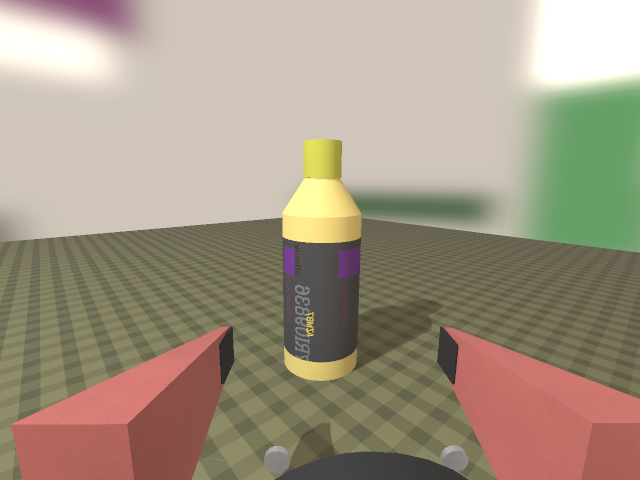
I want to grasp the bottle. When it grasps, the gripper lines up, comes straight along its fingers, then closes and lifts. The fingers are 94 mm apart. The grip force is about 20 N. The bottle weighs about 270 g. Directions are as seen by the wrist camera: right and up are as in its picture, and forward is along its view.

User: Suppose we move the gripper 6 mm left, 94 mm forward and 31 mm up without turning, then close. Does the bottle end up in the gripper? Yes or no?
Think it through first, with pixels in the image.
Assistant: Open fingertips: (259, 261) and (382, 262)
Their height above the table: 83 mm
Way in: clear.
The fingers overlap it by 25 mm from their tips.
Width at the pads: 58 mm
Once gripped, the pads press on it about 10° from head-on.
Weight: about 270 g
Center of mass: (321, 275)
The pads can hold that.
Answer: Yes
